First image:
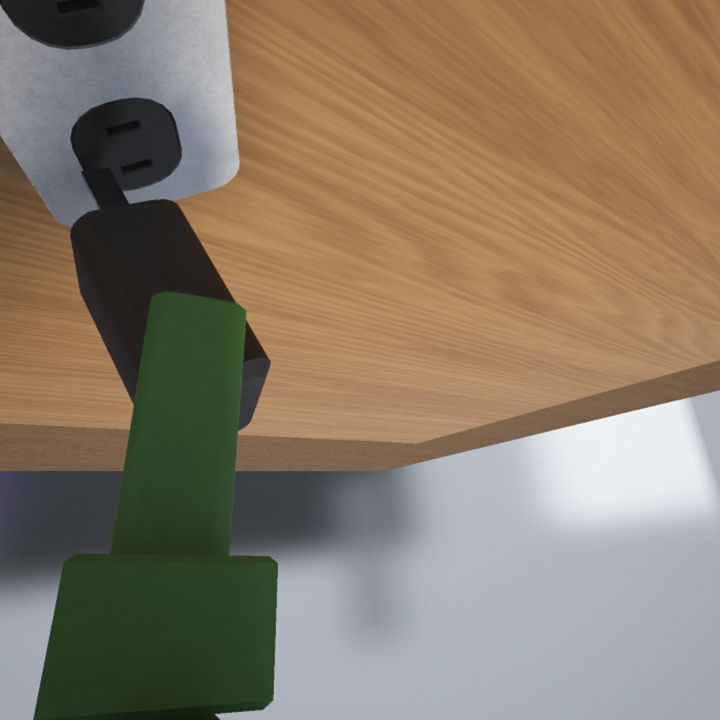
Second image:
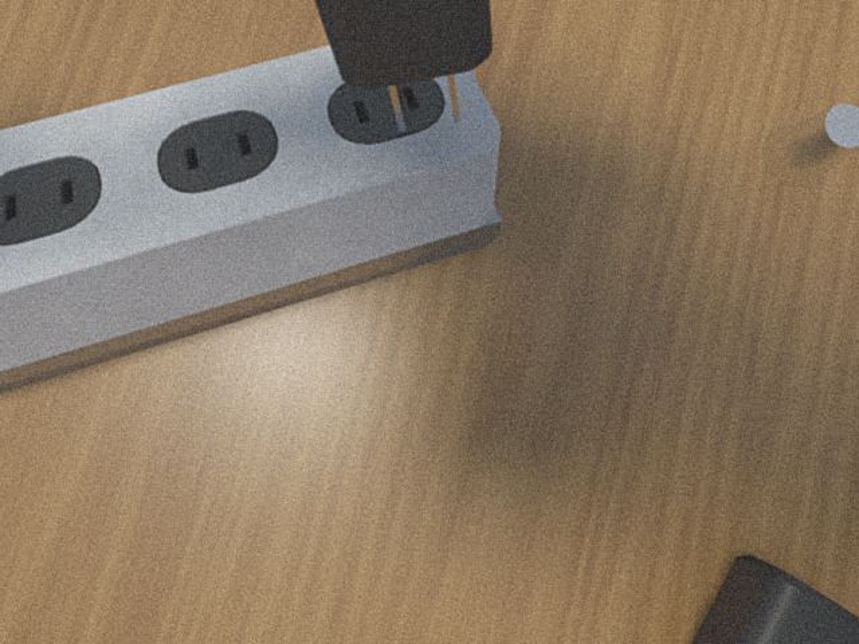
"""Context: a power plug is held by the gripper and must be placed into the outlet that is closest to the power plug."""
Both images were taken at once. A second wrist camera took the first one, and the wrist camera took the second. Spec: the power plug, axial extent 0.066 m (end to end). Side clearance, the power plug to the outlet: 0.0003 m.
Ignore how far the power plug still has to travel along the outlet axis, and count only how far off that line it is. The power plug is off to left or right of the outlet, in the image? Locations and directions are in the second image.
Right
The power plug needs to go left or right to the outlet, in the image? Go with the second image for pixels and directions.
Left
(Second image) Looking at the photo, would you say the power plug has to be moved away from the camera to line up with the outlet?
Yes
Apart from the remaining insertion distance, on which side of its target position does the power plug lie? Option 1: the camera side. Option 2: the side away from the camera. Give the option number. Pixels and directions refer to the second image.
1
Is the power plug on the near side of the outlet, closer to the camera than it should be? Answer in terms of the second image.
Yes
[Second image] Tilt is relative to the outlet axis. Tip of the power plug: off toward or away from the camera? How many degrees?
Toward, 3°
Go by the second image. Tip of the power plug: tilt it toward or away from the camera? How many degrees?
Away, 3°
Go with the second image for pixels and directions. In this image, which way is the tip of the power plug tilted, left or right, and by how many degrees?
Right, 7 degrees
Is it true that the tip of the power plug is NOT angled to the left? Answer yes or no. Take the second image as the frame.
yes
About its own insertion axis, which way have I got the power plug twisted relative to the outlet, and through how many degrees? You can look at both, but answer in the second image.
Clockwise, through 14 degrees.
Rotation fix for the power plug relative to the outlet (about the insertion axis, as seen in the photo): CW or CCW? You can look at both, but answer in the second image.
CCW
